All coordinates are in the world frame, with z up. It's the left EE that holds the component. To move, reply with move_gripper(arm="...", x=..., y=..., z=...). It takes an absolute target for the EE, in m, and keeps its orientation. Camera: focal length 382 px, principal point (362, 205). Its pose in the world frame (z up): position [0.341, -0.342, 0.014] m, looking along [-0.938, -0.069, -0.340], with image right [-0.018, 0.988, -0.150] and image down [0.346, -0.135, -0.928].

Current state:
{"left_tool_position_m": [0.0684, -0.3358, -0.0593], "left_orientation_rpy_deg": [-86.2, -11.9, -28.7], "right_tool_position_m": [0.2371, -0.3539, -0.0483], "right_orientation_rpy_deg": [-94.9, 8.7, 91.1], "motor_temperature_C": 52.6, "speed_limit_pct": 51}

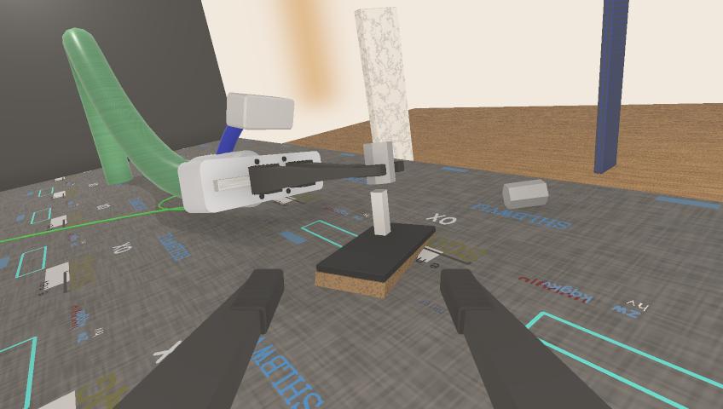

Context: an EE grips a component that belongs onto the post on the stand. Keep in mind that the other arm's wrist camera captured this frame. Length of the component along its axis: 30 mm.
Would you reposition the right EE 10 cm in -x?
move_gripper(arm="right", x=0.1371, y=-0.3539, z=-0.0483)
